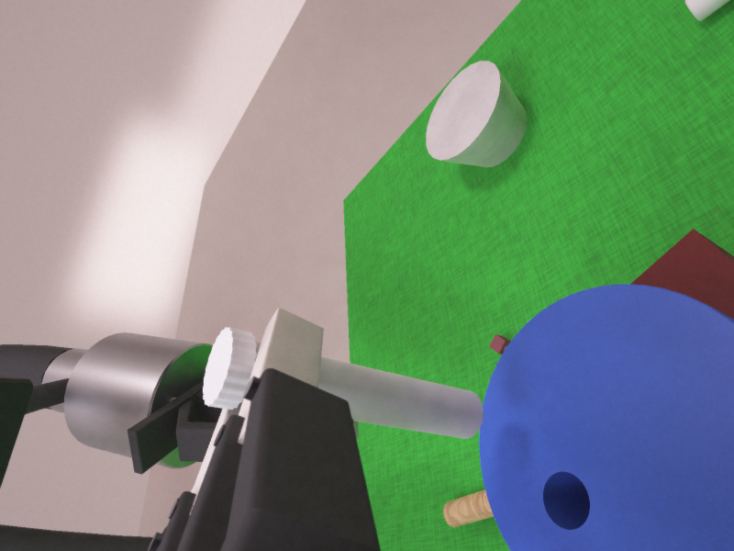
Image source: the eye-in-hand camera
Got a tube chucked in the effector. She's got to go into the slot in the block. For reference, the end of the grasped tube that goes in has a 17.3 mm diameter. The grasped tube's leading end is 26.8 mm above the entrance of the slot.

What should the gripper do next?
Shift the tube 23.9 mm down in the image and 22.6 mm toward the camera. Then guide it straight in.
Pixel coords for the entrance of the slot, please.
(565, 499)
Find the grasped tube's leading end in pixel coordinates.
(467, 414)
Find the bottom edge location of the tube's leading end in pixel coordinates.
(466, 436)
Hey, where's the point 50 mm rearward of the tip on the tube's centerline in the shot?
(355, 392)
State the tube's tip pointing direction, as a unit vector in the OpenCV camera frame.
[0.82, 0.28, 0.49]
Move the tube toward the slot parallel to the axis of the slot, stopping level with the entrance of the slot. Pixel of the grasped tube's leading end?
(515, 424)
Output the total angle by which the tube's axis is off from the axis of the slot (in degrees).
0°
